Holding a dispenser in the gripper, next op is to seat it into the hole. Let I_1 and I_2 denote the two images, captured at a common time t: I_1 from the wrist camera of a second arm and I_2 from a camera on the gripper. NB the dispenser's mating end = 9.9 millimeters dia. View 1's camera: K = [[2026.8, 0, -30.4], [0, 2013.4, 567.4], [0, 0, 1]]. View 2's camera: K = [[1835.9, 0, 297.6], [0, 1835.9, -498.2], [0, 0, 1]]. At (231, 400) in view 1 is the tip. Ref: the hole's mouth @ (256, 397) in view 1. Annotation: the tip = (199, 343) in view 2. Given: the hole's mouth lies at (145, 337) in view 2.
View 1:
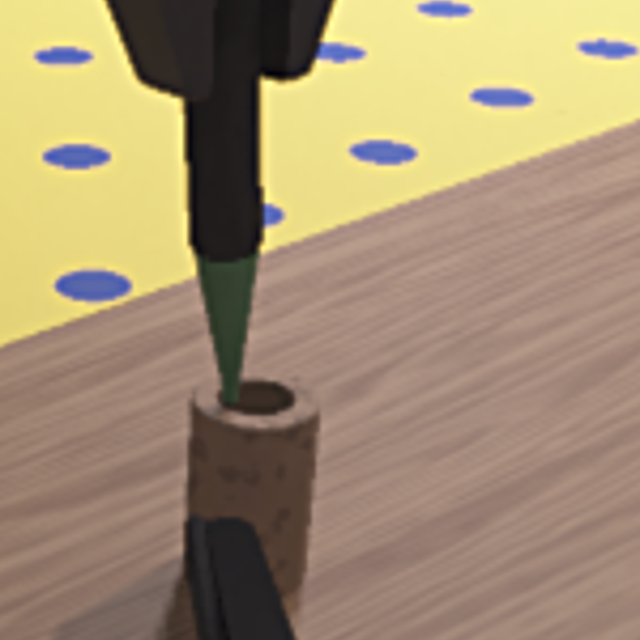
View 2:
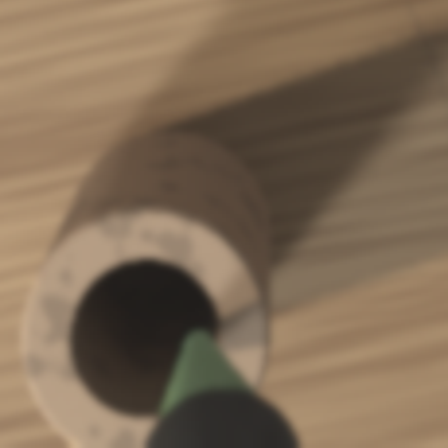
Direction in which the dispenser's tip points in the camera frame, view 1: [0.10, 0.82, 0.57]
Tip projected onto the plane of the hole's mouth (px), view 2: (199, 343)
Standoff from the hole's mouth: 0.2 mm
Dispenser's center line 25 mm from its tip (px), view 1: (226, 253)
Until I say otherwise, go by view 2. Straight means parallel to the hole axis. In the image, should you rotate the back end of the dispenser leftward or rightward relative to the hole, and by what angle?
Leftward, 5.3°
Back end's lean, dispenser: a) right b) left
a
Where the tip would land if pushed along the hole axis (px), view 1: (231, 402)
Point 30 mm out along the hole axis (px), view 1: (269, 215)
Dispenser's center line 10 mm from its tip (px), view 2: (206, 387)
